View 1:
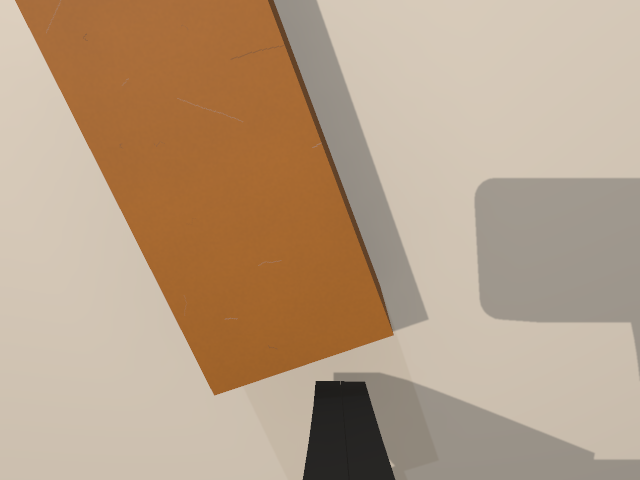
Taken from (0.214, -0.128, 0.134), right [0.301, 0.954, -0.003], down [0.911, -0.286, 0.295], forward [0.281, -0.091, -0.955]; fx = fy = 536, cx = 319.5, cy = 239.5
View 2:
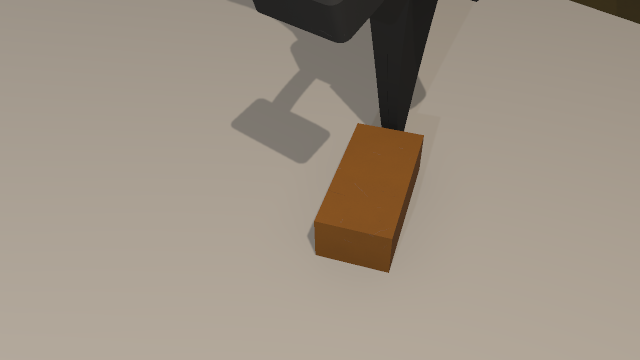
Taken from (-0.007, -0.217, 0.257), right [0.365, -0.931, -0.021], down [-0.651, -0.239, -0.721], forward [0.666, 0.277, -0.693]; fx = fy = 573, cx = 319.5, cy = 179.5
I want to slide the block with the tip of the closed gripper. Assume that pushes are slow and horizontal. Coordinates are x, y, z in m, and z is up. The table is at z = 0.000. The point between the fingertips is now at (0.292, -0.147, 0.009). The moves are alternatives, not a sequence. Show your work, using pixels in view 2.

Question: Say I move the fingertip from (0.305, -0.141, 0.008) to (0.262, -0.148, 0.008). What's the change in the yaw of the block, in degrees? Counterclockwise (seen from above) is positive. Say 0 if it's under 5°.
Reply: Center of mass: (372, 192)
Path: (390, 121) to (380, 162)
The line of the push goes through the center of mass.
That leaves almost no lever to turn it.
Answer: 0

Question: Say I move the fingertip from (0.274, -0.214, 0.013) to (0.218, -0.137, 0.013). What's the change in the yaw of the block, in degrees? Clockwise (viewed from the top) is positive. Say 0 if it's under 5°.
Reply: Center of mass: (372, 192)
Path: (488, 168) to (341, 197)
Looking along the push, its line passes 0.002 m right of the center of mass.
The fingertip meets that side 32° from head-on, so it slides along it, and the force ends up right of the center of mass.
That turns it counterclockwise.
Answer: -23

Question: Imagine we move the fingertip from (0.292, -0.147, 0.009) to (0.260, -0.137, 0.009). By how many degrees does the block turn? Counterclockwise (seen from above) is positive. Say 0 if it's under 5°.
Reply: Center of mass: (372, 192)
Path: (392, 132) to (363, 158)
Looking along the push, its line passes 0.025 m right of the center of mass.
Pushing on the right turns it counterclockwise.
Answer: 10
